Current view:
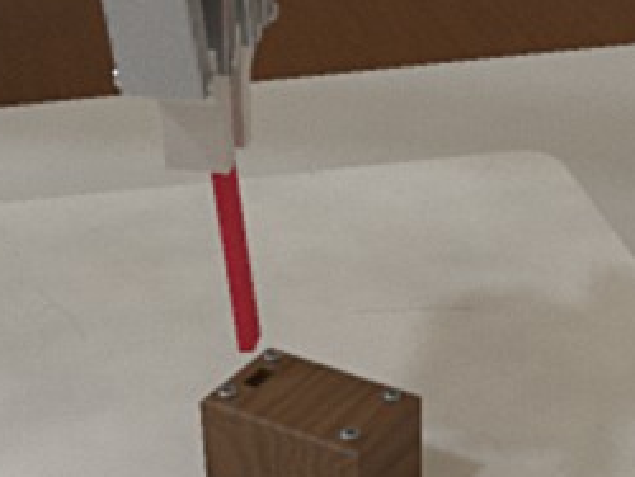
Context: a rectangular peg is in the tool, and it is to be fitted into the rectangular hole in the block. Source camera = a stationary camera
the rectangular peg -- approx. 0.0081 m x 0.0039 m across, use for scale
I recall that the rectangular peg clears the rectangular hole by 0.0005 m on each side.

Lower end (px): [250, 343]
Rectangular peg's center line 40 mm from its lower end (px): [230, 214]
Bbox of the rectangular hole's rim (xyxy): [241, 367, 276, 388]
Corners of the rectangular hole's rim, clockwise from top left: [241, 383], [261, 367], [276, 372], [256, 388]
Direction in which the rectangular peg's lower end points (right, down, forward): [0.06, 0.87, 0.49]
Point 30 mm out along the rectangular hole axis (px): [252, 281]
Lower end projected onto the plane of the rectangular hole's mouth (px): [252, 378]
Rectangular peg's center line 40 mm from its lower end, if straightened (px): [241, 210]

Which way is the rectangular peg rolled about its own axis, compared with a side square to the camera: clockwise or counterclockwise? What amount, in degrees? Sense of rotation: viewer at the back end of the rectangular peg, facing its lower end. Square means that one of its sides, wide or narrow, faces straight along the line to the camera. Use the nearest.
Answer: Hard to tell from this view: somewhere between 47° clockwise and 11° clockwise. I'd look again from closer, or from another side.

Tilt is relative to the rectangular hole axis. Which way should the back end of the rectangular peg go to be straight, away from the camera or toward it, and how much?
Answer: Away from the camera, 3 degrees.

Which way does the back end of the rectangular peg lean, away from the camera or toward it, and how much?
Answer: Toward the camera, 3 degrees.

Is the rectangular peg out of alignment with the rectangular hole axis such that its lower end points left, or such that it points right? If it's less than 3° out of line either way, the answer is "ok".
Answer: Right

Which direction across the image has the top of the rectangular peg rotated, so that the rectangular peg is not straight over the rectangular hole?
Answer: Left

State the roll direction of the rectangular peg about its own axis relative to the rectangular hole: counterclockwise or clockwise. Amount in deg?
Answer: Unclear from this view: somewhere between 8° clockwise and 28° counterclockwise. I'd look again from closer, or from another side.
